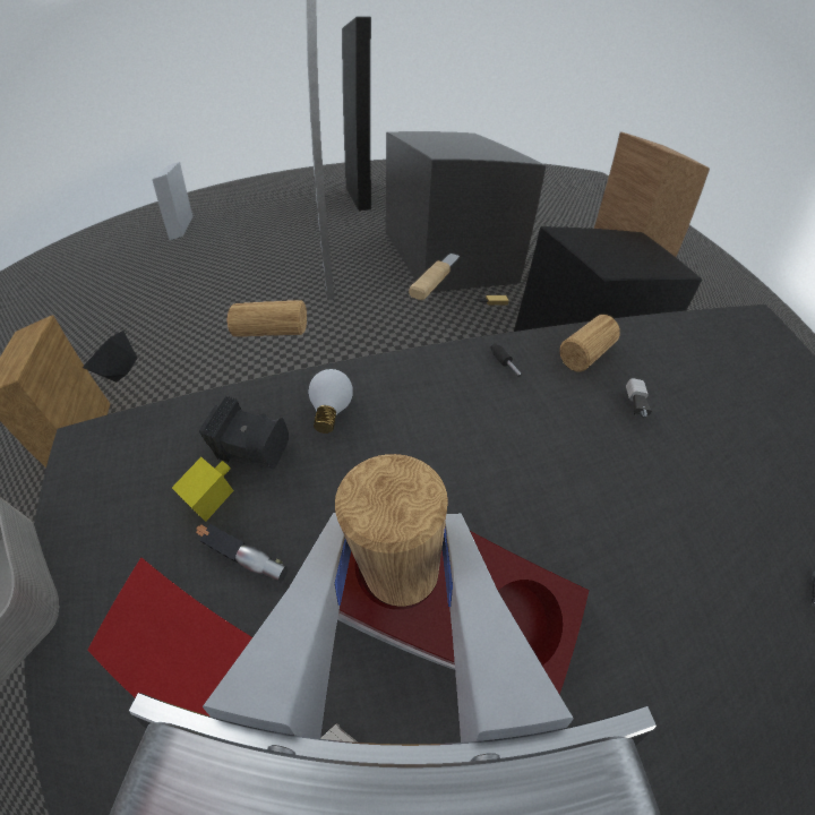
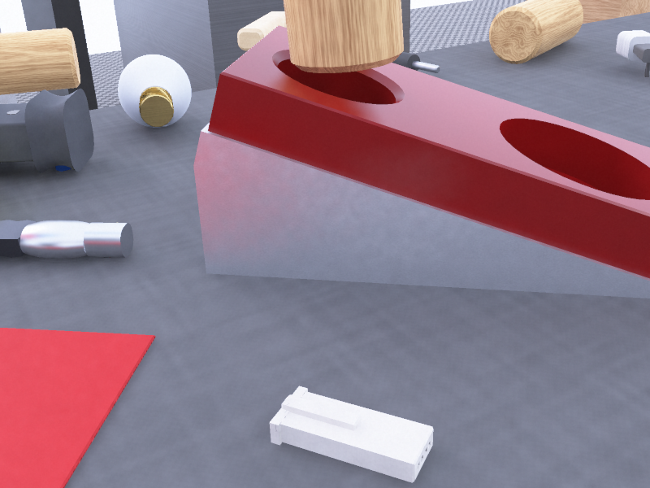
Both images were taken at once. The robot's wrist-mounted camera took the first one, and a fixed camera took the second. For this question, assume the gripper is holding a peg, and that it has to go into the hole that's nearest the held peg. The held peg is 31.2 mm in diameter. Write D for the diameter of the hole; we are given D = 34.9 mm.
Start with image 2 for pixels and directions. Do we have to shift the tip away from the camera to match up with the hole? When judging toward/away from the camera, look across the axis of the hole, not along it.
yes
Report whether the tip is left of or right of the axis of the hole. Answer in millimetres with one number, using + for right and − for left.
1
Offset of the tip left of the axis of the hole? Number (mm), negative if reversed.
-1
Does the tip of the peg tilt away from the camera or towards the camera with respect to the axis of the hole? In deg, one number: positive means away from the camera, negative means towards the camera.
-3
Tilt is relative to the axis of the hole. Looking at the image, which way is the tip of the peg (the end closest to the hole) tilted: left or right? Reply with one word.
right
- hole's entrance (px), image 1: (398, 567)
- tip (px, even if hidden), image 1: (401, 572)
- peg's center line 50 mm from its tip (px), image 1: (394, 525)
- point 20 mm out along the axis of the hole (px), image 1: (412, 560)
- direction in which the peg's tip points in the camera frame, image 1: [0.03, 0.68, 0.74]
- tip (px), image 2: (347, 61)
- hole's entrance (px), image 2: (339, 75)
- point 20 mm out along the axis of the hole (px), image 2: (359, 5)
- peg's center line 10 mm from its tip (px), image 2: (344, 24)
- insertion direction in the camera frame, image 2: [-0.27, 0.84, 0.48]
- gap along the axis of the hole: 5 mm
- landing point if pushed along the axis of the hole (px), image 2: (342, 79)
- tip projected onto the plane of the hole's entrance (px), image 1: (398, 573)
